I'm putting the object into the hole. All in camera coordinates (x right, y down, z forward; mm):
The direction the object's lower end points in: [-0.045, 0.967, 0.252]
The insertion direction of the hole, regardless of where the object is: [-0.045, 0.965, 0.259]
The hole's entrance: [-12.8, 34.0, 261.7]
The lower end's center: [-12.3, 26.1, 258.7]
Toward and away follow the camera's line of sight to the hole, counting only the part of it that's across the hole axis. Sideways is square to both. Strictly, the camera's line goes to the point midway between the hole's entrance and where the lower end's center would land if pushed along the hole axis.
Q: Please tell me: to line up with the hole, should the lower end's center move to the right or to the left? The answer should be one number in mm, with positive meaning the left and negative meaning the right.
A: 0.1
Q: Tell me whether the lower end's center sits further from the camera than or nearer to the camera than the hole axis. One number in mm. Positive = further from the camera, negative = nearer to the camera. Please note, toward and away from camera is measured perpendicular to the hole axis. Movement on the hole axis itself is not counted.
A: -0.9
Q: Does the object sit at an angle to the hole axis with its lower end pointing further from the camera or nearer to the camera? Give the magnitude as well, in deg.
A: 0°
